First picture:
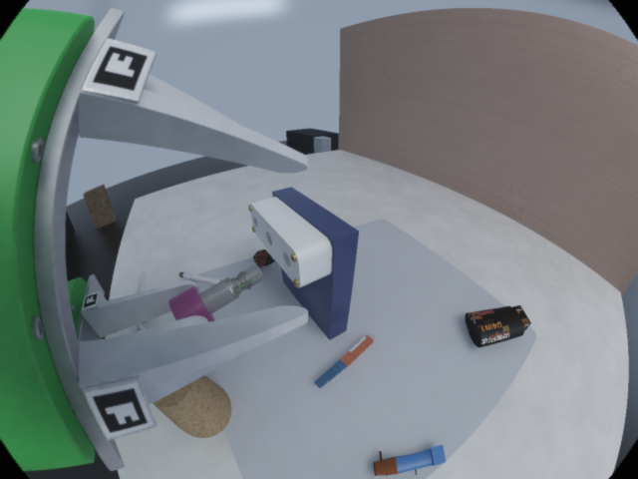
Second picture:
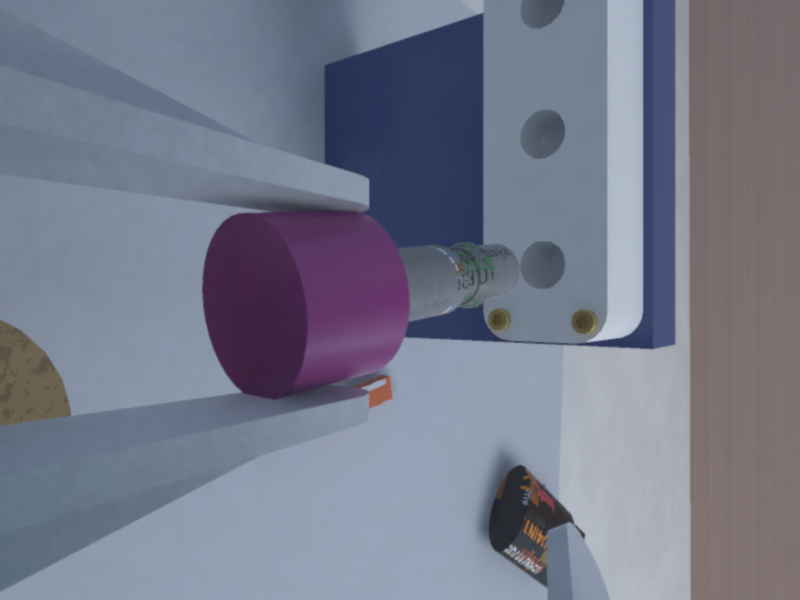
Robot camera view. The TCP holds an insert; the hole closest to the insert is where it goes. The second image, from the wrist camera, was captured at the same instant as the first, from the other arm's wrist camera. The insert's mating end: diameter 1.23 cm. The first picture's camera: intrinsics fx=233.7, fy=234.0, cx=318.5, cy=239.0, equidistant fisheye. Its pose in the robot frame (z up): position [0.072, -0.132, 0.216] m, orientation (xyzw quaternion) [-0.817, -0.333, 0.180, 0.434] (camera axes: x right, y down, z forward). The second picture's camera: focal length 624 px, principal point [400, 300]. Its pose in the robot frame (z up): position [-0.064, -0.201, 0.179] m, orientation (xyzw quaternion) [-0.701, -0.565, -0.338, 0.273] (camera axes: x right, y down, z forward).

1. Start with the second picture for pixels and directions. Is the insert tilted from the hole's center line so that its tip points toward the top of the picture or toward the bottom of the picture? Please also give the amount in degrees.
8° up
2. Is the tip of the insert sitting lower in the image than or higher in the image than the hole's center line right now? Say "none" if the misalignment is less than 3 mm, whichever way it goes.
none
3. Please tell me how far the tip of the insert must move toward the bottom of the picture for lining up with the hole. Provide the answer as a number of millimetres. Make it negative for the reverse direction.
-2.2
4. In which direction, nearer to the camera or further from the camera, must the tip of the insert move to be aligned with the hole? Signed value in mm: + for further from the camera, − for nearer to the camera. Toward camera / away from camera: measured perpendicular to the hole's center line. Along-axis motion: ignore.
+0.4
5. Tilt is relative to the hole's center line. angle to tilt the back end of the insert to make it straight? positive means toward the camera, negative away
+5°
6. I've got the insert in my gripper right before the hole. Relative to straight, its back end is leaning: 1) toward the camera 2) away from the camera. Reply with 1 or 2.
2
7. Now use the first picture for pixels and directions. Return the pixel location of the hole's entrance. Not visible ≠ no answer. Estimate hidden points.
[286, 259]
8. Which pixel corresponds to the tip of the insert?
[259, 271]
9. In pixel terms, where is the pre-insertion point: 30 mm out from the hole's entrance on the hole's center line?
[249, 273]
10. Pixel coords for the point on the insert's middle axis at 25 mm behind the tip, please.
[229, 289]
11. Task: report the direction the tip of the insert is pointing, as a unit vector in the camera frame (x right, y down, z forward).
[0.76, -0.45, 0.47]
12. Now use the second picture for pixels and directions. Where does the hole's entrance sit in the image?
[541, 265]
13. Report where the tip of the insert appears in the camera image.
[498, 270]
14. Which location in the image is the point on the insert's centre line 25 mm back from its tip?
[425, 281]
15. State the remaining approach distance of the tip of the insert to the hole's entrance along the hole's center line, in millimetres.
22.8 mm
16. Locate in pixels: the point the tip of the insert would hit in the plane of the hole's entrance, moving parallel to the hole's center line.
[542, 273]
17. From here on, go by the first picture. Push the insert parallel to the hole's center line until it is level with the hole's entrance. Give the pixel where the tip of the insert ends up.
[287, 260]
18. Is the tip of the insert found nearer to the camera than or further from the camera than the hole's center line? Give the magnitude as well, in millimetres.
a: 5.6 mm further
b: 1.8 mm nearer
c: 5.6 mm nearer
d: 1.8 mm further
b
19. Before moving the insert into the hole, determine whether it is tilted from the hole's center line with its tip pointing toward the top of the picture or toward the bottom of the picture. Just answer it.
Up
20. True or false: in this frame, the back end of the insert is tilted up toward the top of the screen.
False
